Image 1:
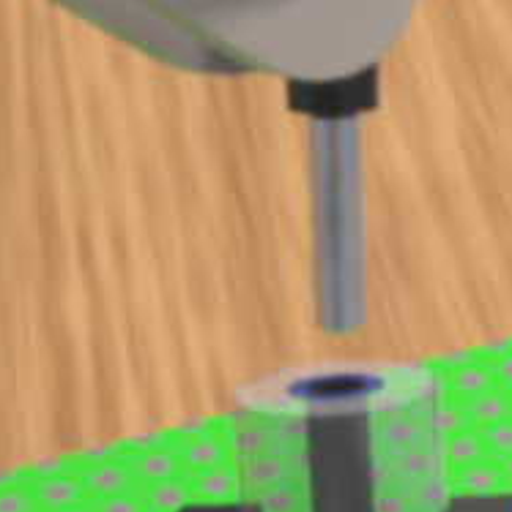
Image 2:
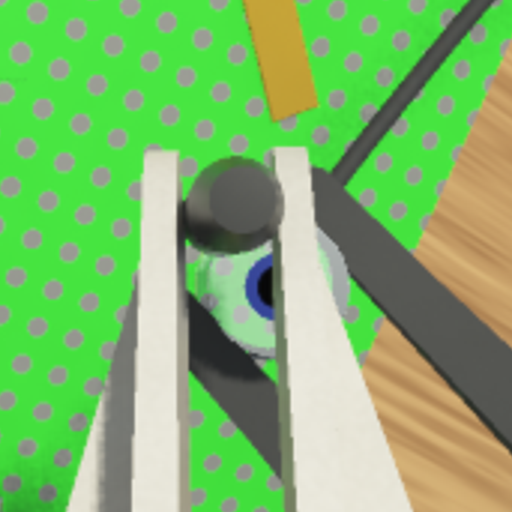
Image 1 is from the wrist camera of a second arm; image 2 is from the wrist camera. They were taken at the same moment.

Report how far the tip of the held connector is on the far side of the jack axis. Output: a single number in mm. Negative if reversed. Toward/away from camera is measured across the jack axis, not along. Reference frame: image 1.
9.9
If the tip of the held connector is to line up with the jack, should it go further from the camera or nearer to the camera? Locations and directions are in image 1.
Nearer
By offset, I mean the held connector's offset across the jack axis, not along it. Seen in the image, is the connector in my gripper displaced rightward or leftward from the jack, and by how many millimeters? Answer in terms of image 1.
Rightward, 0.6 mm
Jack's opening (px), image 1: (335, 386)
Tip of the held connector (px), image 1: (340, 329)
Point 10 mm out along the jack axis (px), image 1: (328, 257)
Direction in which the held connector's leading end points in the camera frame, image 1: [0.00, 0.98, 0.20]
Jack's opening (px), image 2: (279, 287)
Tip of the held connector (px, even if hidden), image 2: (210, 224)
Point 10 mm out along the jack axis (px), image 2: (284, 288)
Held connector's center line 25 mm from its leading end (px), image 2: (222, 215)
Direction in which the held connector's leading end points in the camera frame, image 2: [-0.03, 0.01, 1.00]
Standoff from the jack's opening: 2.0 mm
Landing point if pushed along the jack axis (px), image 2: (210, 225)
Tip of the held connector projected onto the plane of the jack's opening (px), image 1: (342, 353)
